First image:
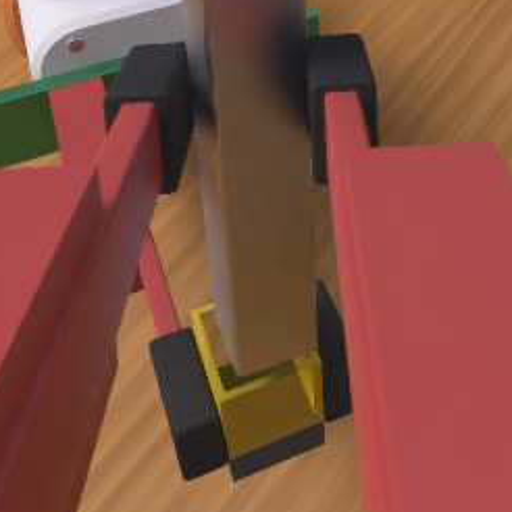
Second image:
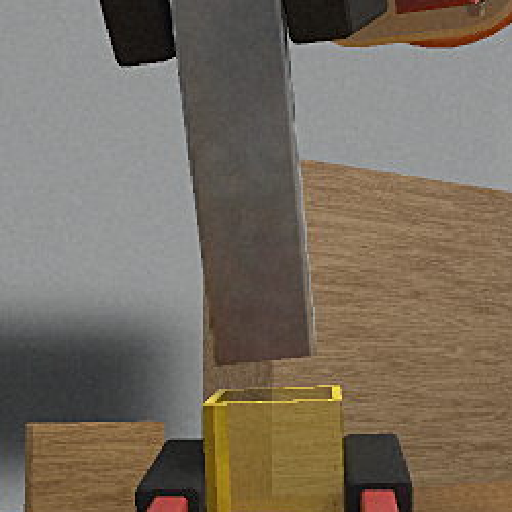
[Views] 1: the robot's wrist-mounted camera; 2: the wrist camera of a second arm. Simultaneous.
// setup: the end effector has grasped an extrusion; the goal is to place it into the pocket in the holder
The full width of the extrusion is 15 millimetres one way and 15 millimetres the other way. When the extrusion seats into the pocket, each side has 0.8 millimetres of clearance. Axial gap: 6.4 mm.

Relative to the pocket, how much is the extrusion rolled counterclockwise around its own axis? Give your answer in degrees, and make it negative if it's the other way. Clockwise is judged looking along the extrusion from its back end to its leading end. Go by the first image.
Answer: 0
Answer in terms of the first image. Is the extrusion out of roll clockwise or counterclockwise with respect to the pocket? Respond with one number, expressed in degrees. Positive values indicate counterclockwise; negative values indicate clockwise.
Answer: 0
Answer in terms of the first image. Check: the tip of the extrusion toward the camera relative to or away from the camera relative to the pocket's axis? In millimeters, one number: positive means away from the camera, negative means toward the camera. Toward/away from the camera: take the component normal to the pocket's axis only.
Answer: -3.4
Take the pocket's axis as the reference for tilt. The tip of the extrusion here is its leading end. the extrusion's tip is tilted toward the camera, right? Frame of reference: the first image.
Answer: yes
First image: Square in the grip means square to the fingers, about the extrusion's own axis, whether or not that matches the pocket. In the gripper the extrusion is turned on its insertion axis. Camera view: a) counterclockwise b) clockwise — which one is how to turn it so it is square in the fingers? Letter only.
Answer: b
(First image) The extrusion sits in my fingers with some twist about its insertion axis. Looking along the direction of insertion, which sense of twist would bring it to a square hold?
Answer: Clockwise
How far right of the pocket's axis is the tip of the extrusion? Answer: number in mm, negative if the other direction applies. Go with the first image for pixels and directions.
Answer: 2.1
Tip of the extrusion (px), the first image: (265, 330)
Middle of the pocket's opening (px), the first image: (254, 335)
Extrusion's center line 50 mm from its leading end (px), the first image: (248, 99)
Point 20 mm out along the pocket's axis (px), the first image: (246, 270)
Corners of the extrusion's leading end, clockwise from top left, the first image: (213, 313), (290, 288), (319, 349), (237, 378)
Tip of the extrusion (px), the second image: (267, 350)
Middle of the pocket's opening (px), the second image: (276, 394)
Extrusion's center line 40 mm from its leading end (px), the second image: (238, 76)
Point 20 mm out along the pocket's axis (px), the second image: (271, 259)
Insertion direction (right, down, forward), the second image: [0.03, 1.00, 0.07]
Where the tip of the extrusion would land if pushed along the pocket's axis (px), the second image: (269, 392)
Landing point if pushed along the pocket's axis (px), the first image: (267, 350)
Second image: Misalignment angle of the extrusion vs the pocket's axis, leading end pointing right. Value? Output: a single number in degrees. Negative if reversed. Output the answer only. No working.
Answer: 4
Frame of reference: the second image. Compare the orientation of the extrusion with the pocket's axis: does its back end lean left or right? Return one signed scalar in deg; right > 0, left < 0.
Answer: -4
